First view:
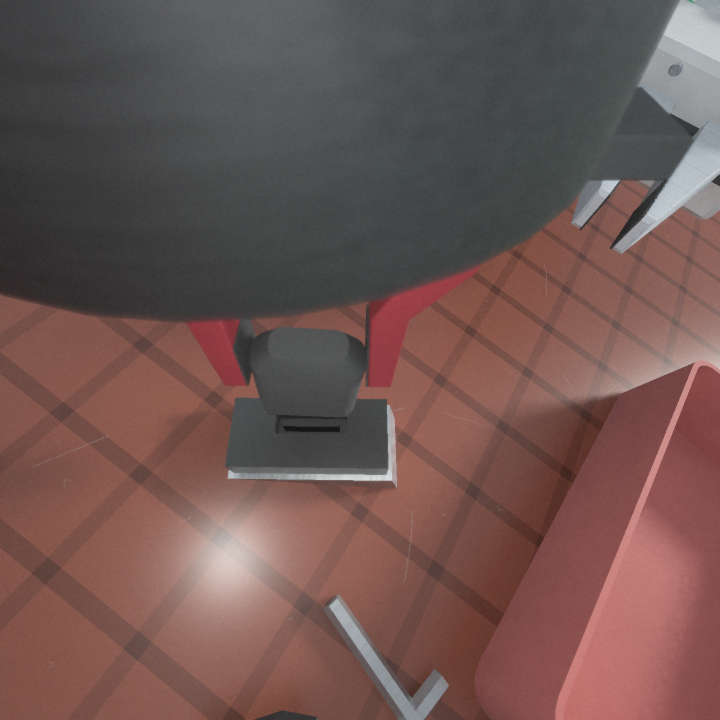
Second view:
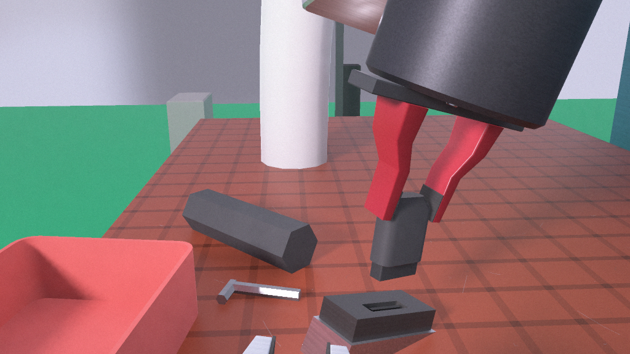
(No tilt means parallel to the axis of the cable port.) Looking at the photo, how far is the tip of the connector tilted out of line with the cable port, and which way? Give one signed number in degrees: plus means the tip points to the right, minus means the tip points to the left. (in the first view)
-6°
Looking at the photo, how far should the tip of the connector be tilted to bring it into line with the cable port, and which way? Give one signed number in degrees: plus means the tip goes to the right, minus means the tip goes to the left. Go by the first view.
6°
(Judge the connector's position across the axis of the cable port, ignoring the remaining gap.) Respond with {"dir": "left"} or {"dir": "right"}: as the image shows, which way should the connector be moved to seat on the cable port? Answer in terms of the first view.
{"dir": "left"}
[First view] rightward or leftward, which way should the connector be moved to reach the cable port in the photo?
leftward
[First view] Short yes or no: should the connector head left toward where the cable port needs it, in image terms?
Yes
